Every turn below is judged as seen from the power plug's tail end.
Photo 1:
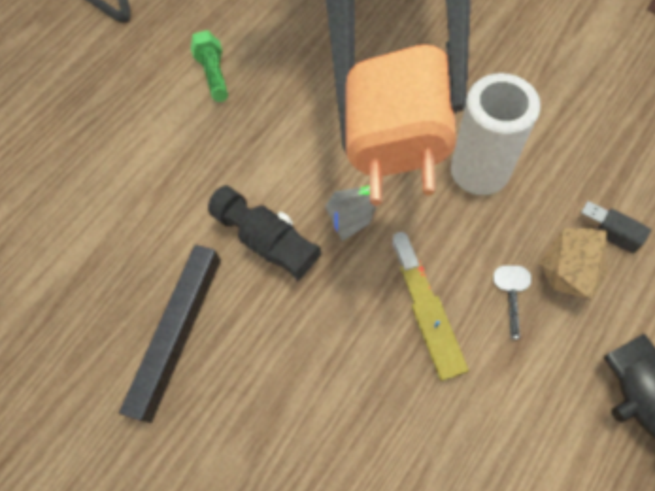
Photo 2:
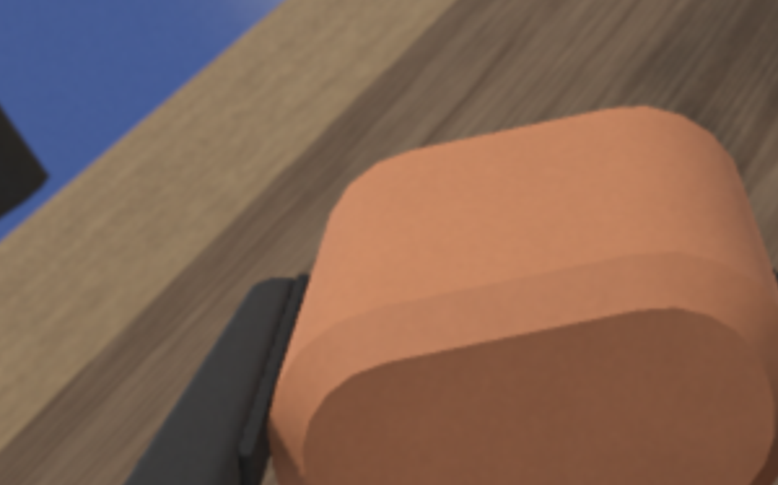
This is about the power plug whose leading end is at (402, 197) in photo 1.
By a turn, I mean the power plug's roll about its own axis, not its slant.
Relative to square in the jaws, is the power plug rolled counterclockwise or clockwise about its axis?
Counterclockwise
